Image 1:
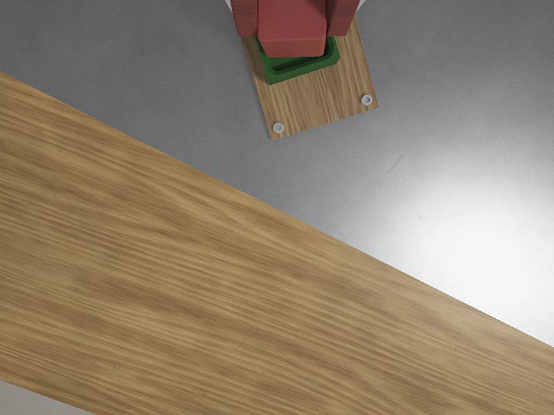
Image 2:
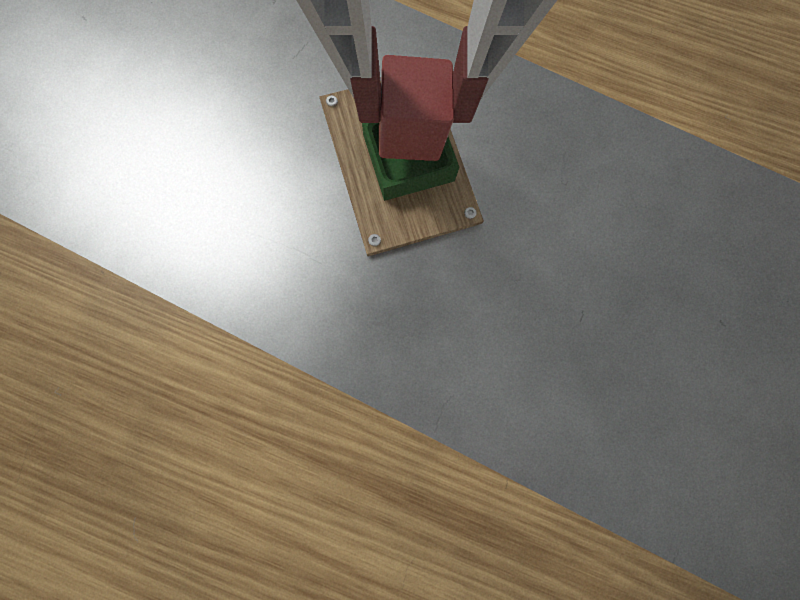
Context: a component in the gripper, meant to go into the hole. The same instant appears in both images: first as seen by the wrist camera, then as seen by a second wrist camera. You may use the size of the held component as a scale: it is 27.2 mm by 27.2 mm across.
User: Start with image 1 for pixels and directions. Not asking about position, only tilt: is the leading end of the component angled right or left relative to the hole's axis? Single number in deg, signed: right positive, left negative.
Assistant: 4.0
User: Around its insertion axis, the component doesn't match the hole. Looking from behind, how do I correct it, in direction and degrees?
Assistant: Counter-clockwise by 17.1°
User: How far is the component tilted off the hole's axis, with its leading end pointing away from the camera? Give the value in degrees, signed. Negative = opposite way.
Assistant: -0.2
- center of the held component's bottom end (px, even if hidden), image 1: (294, 26)
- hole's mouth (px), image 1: (293, 31)
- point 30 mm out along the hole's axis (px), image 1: (294, 8)
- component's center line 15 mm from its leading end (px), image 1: (293, 14)
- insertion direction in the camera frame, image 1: [0.03, -0.17, 0.98]
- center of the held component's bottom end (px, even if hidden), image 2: (409, 132)
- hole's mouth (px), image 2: (410, 142)
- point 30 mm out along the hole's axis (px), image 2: (414, 97)
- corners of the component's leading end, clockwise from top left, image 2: (380, 104), (437, 107), (438, 160), (380, 157)
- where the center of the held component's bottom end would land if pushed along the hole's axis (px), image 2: (408, 142)
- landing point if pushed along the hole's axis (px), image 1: (294, 31)
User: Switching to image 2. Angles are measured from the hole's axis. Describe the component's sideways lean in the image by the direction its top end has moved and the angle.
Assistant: Right, 4.0°
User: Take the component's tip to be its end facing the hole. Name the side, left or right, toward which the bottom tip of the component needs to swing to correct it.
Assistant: right
